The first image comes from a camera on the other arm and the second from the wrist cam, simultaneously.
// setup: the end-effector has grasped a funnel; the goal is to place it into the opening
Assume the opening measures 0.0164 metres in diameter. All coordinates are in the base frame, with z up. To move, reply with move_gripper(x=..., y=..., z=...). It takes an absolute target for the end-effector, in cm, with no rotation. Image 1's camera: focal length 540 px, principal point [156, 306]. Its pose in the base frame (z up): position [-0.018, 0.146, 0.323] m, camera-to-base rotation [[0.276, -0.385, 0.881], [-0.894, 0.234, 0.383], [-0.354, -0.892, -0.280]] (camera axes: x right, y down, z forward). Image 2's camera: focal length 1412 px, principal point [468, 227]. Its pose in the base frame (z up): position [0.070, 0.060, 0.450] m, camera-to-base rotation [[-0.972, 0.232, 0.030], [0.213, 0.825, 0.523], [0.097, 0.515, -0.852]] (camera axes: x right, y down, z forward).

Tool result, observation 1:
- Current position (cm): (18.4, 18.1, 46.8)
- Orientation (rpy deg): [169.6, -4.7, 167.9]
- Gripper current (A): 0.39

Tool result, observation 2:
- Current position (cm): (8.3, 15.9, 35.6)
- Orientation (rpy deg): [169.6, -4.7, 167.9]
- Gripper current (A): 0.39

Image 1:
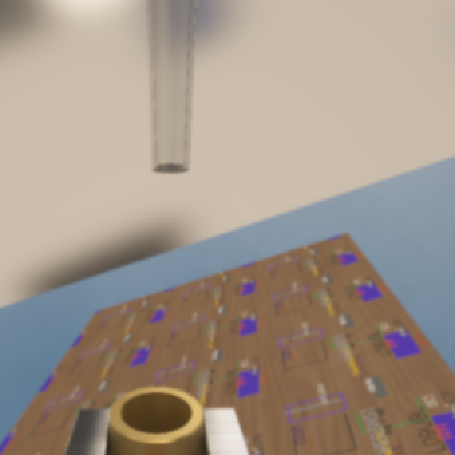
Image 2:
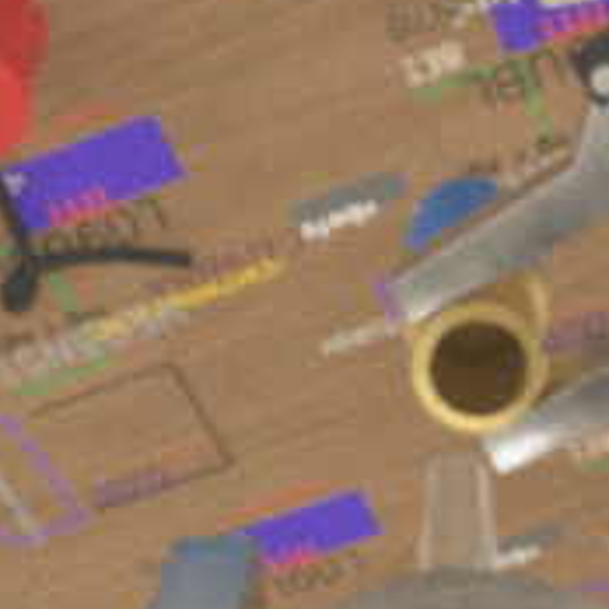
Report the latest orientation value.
[169.6, -4.7, 167.9]

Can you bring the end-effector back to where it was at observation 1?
move_gripper(x=18.4, y=18.1, z=46.8)

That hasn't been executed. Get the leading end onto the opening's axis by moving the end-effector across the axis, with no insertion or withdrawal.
move_gripper(x=8.0, y=16.1, z=35.7)
